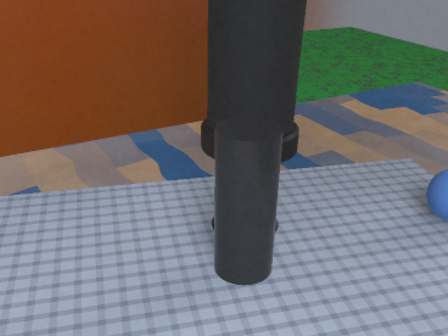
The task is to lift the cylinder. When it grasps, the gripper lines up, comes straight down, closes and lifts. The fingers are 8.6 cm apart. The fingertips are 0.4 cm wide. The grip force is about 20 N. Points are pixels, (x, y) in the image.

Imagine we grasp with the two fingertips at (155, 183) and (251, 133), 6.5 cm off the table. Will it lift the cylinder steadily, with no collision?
No
